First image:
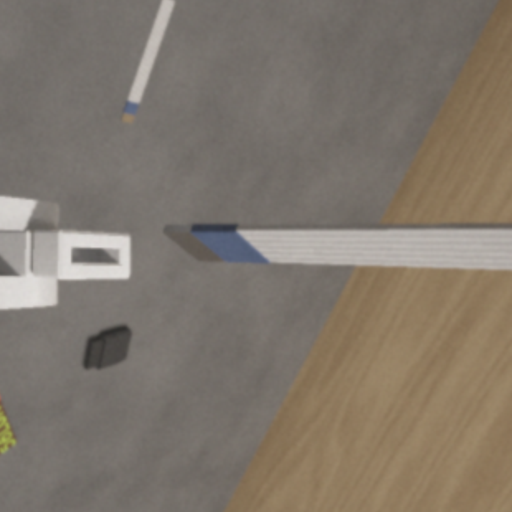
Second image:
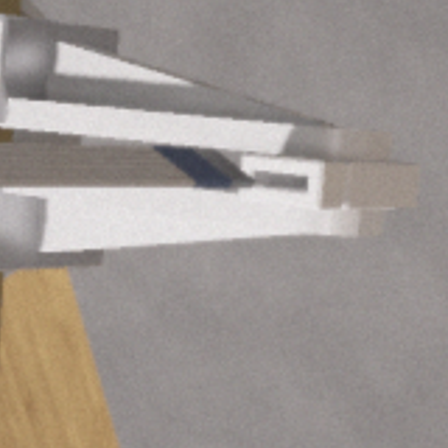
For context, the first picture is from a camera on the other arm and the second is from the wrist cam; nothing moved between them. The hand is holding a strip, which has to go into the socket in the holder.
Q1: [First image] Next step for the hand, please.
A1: Twist the strip 25.5° anticlockwise, as seen from its tail end. Shift the strip 1.6 mm toward the bottom of the picture and 2.1 mm nearer to the camera. Then guide it straight in.
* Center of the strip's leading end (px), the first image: (182, 243)
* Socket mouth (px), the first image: (98, 255)
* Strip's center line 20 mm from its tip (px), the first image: (341, 245)
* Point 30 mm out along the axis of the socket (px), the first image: (316, 260)
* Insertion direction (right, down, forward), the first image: [-0.77, -0.05, 0.64]
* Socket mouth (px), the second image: (278, 180)
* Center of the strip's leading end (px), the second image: (232, 167)
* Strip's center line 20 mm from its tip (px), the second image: (104, 165)
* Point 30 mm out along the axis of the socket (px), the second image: (103, 179)
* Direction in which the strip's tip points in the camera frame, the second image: [0.71, -0.02, 0.70]
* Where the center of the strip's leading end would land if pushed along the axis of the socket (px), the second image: (293, 168)
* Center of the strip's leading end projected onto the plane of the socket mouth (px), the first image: (110, 242)
